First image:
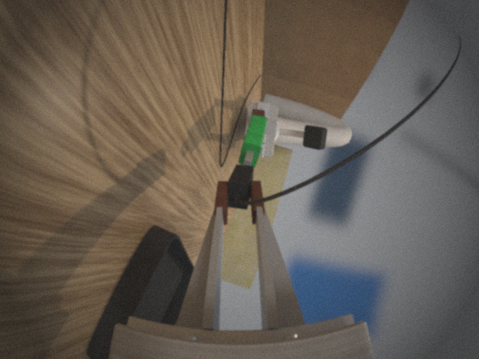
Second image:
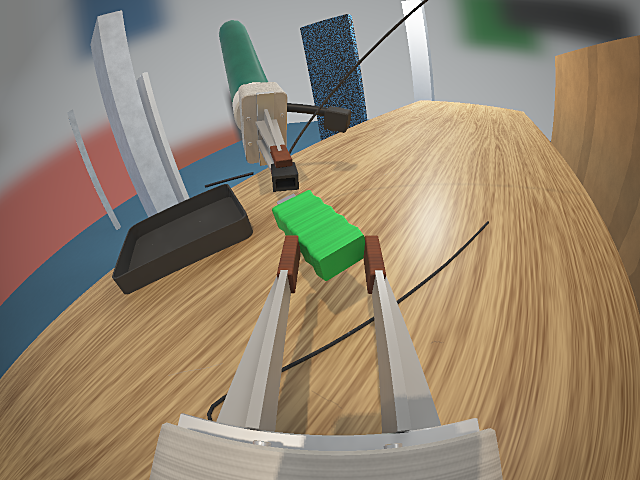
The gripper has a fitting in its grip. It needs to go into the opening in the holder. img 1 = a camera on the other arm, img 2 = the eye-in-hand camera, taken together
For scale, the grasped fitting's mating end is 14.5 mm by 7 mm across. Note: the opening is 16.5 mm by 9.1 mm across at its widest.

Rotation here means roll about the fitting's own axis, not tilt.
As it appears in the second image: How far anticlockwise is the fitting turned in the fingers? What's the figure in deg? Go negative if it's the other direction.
10.6
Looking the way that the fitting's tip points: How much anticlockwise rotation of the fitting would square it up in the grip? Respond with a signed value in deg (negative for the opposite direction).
-10.6
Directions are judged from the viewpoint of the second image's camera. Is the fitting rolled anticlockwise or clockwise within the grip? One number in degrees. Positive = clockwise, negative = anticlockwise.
-10.6
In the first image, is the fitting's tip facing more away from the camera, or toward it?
Toward
